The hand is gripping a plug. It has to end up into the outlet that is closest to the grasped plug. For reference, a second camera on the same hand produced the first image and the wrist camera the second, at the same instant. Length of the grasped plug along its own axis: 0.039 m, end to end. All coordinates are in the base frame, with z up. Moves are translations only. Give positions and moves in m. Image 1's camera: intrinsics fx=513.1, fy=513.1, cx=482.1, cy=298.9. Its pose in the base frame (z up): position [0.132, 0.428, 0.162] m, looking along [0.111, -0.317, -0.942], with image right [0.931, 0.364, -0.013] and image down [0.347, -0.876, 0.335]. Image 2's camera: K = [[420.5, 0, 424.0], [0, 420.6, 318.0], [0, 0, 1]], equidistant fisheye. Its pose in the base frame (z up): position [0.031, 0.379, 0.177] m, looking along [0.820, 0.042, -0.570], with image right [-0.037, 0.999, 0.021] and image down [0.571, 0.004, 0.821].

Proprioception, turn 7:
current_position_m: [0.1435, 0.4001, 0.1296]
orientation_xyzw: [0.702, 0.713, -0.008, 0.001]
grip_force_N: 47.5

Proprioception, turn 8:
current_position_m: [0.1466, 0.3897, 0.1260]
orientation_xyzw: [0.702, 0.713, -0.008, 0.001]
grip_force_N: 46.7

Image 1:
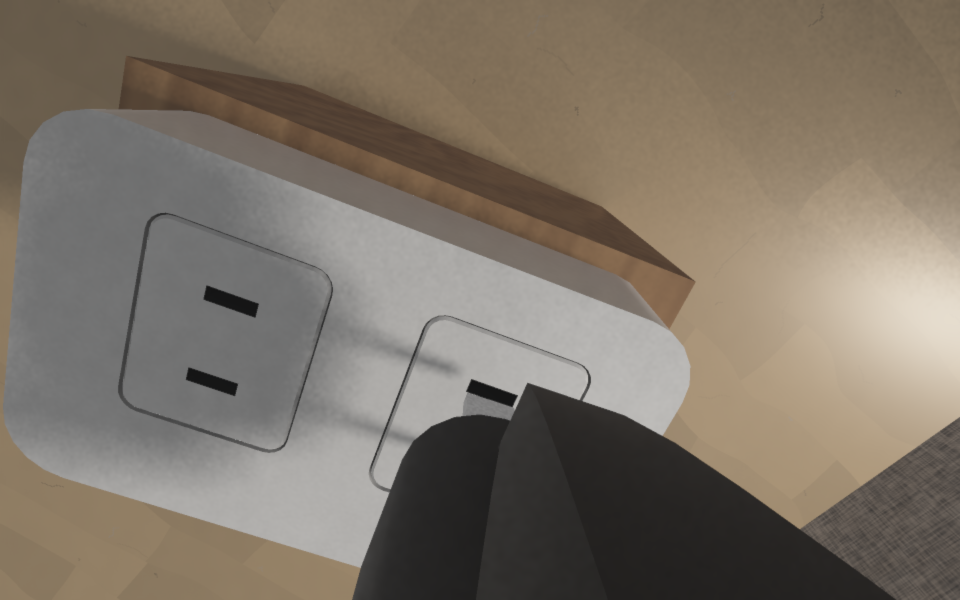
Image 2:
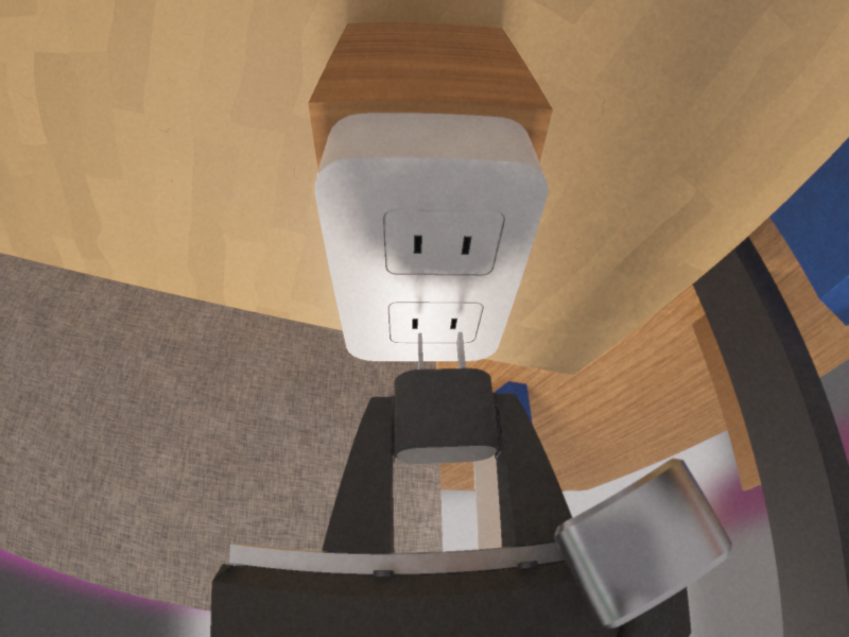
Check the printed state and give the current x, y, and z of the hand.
[0.1466, 0.3897, 0.1260]
